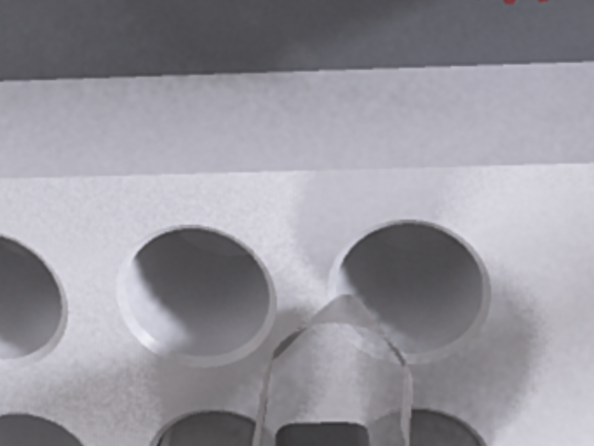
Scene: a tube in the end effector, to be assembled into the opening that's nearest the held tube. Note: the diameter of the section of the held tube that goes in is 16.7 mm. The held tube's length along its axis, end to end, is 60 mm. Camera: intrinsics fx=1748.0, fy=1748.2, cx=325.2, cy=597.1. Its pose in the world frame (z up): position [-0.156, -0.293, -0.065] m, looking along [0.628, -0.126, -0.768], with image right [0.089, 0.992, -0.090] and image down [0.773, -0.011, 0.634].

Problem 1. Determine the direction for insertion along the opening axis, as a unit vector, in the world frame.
[0.00, 0.00, -1.00]
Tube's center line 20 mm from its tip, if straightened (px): (331, 401)
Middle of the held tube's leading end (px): (346, 309)
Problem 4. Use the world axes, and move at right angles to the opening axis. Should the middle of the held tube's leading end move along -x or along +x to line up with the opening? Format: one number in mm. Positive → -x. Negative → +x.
0.3
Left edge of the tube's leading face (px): (328, 306)
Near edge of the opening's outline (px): (418, 227)
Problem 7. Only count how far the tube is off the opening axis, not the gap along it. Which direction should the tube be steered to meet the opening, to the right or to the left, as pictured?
It should be steered to the right.
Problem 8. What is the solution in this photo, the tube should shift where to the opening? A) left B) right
B
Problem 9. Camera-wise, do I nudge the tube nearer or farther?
nearer
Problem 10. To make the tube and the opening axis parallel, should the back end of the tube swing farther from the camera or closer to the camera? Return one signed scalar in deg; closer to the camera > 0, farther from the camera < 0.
4
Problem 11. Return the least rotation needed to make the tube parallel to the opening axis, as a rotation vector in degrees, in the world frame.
[1, -4, 0]
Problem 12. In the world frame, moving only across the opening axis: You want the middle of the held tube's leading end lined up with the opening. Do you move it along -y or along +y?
+y
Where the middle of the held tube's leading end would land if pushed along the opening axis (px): (348, 298)
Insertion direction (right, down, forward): [0.09, -0.63, 0.77]
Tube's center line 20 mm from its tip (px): (334, 412)
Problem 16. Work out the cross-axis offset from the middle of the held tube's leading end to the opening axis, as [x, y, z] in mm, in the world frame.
[-0.3, 7.3, 0.0]
